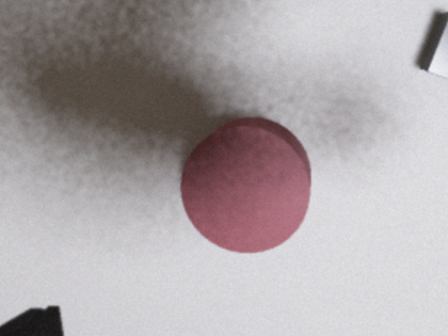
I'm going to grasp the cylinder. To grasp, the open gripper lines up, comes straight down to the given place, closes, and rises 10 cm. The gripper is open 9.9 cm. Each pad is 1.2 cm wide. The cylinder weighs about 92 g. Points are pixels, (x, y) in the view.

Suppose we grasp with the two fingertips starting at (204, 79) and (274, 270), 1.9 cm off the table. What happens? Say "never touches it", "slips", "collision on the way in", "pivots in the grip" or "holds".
holds
